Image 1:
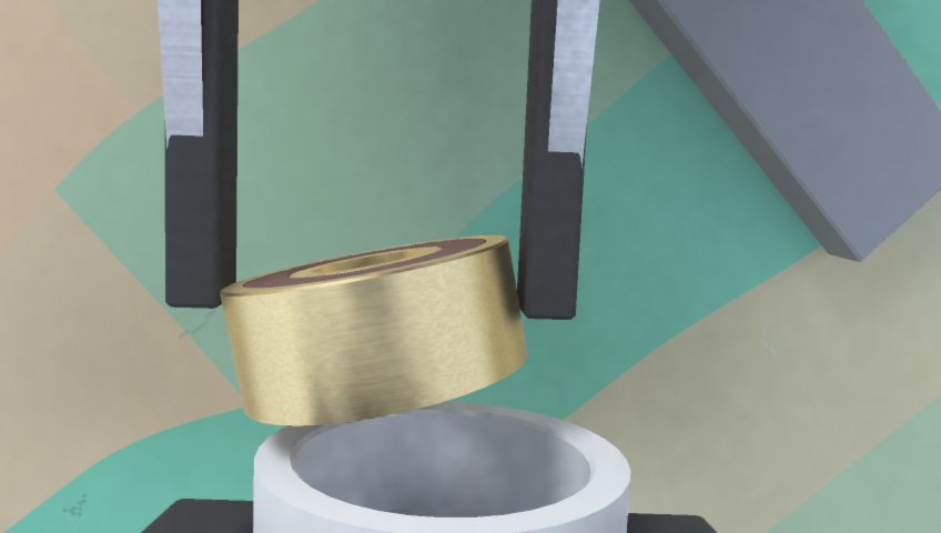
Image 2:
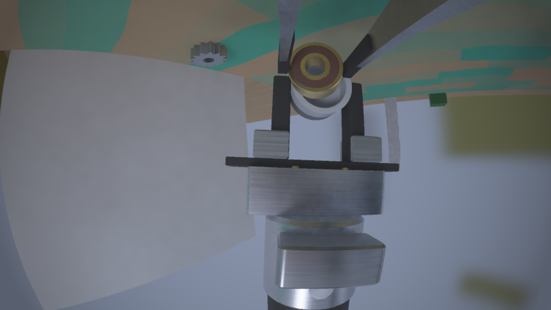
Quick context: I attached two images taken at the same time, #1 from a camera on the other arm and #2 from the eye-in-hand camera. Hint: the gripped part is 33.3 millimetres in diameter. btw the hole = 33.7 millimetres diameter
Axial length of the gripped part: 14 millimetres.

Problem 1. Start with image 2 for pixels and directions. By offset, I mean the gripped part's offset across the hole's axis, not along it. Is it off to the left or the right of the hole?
left
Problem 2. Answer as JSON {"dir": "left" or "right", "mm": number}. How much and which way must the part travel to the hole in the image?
{"dir": "right", "mm": 6.8}
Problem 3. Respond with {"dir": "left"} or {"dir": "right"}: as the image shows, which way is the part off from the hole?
{"dir": "left"}
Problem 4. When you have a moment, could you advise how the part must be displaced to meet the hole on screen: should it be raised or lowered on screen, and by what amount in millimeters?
Lowered, 3.4 mm
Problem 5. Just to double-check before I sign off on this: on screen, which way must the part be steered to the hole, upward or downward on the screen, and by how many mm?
Downward, 3.4 mm
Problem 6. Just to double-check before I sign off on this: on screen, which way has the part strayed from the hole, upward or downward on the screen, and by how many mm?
Upward, 3.4 mm
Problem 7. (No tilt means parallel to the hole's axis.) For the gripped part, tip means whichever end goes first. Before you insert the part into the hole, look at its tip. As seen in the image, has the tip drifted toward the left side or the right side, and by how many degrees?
The right side, 12 degrees
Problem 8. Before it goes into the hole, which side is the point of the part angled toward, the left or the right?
It's angled toward the right.
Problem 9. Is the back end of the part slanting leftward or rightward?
It slants leftward.
